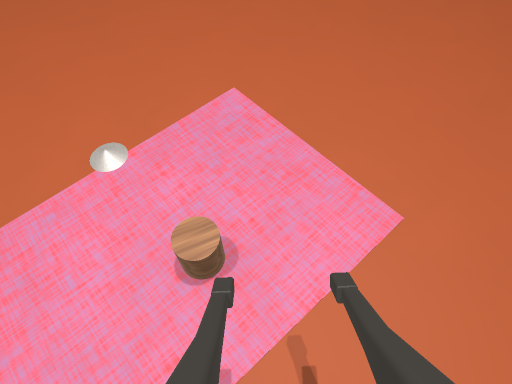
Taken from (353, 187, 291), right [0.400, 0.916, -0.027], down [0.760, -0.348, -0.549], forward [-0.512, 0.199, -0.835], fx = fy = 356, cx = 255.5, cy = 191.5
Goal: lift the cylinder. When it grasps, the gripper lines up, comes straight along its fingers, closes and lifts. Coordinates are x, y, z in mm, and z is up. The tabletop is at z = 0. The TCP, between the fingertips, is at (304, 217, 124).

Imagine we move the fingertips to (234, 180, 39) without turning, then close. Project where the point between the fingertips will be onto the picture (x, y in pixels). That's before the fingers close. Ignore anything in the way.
(194, 258)

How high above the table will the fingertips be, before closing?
39 mm

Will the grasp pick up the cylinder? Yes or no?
No
